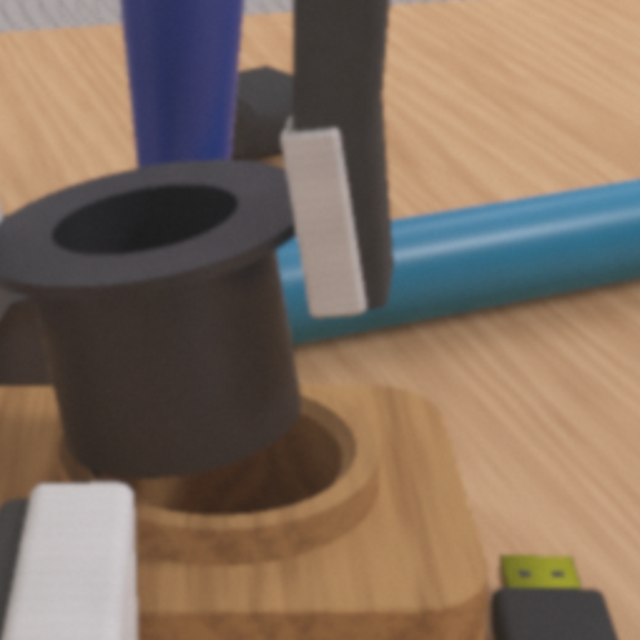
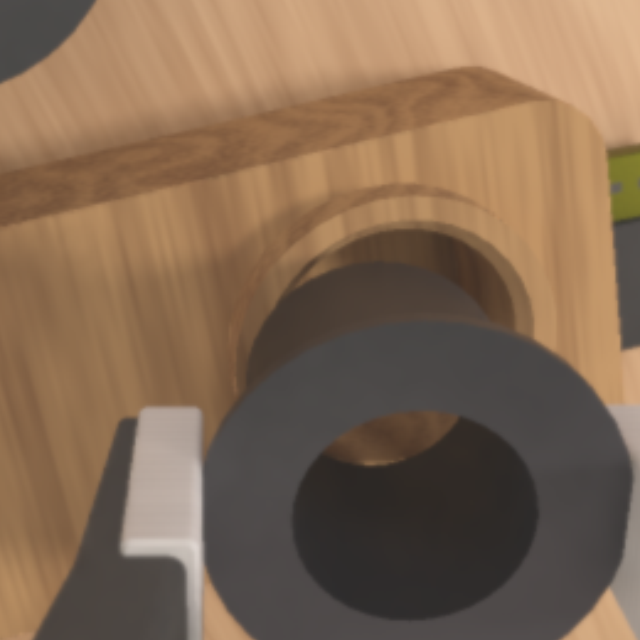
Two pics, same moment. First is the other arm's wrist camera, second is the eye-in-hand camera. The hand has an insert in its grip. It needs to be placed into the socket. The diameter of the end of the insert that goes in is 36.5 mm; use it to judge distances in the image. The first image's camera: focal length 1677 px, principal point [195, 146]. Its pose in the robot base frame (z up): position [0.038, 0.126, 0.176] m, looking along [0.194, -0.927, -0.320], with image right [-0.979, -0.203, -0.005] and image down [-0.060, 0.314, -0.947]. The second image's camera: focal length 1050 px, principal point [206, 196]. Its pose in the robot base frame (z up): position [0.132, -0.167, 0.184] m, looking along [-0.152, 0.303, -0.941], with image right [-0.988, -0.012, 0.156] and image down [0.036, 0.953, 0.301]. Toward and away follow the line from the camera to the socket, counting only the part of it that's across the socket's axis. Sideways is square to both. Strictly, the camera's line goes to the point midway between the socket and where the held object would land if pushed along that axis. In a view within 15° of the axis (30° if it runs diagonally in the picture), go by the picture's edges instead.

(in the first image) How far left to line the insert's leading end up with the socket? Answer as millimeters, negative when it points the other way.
-5.4
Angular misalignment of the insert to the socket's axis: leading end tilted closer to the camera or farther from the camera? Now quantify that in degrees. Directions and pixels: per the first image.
1.3° closer
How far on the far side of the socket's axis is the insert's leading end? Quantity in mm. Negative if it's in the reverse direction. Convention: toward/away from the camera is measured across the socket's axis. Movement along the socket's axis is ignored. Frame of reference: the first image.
-0.3
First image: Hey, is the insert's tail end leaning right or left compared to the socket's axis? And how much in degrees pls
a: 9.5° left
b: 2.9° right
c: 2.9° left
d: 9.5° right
a
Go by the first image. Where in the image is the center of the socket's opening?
[218, 443]
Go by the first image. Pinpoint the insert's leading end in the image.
[183, 417]
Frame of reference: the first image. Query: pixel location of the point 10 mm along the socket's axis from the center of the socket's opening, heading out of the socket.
[218, 384]
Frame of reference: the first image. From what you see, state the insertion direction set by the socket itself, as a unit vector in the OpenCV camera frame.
[0.01, 0.95, 0.32]
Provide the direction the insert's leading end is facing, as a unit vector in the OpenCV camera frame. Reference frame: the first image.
[0.17, 0.94, 0.29]
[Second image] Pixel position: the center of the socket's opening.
[399, 355]
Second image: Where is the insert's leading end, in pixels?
[373, 380]
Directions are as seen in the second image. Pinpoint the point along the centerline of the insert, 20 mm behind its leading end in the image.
[396, 457]
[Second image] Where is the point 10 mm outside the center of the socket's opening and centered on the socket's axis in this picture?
[423, 387]
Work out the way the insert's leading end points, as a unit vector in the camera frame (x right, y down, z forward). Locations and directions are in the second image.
[0.01, -0.31, 0.95]
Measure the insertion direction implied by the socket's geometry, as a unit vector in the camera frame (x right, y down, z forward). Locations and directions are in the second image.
[-0.16, -0.30, 0.94]
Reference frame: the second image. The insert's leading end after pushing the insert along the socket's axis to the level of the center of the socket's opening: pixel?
[364, 365]
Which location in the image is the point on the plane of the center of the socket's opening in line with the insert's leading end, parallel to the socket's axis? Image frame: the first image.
[183, 444]
